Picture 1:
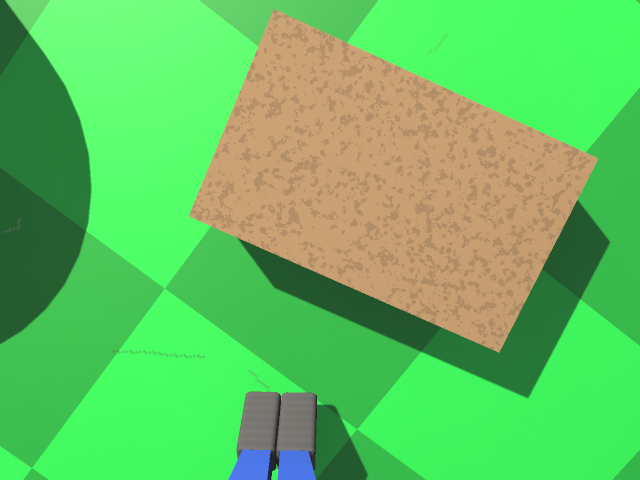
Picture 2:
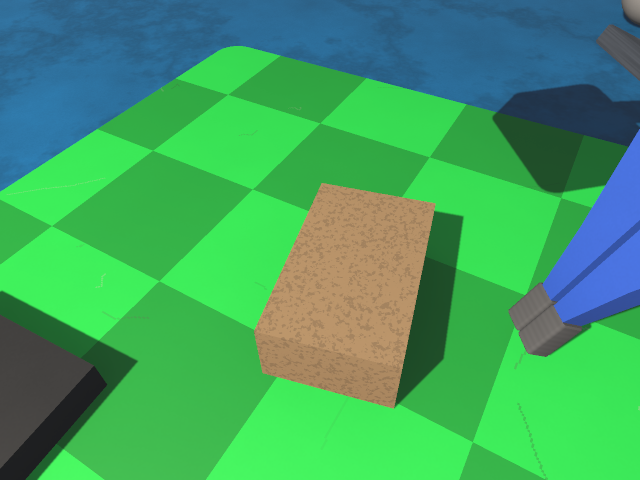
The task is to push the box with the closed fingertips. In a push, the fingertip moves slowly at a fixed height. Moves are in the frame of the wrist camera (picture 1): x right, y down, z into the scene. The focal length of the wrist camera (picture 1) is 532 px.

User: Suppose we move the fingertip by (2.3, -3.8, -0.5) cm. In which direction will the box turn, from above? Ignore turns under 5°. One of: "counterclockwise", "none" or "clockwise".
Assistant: counterclockwise
